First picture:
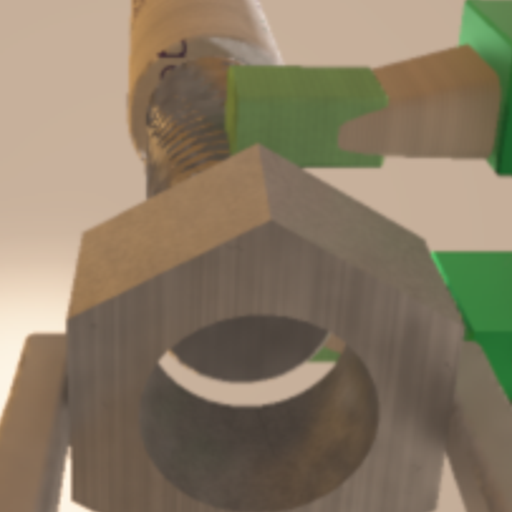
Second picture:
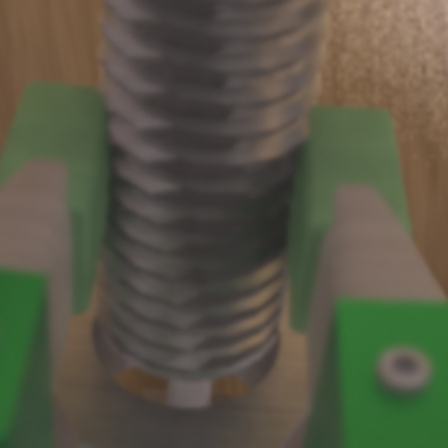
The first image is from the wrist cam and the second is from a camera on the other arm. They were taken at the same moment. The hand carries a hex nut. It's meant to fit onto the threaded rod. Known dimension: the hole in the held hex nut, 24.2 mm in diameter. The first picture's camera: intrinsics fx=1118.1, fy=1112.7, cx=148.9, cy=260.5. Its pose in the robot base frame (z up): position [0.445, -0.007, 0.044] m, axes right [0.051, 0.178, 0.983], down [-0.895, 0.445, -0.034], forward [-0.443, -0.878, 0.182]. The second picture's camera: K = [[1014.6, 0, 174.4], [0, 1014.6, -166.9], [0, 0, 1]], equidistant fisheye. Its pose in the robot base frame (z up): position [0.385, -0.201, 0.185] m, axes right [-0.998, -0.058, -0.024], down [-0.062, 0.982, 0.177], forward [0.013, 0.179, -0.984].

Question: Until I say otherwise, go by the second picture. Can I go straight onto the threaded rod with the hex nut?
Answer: Yes. It's lined up and straight, so guide it straight on.
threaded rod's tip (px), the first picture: (245, 306)
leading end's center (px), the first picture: (248, 319)
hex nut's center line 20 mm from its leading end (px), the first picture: (258, 416)
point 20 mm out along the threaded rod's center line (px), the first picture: (261, 398)
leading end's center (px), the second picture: (186, 333)
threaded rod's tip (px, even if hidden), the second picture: (188, 316)
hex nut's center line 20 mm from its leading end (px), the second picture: (178, 419)
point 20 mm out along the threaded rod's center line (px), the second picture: (179, 408)
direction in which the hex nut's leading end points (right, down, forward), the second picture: [0.05, -0.93, -0.38]
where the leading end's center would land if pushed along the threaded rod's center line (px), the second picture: (188, 316)
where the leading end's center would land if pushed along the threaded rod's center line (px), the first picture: (245, 306)
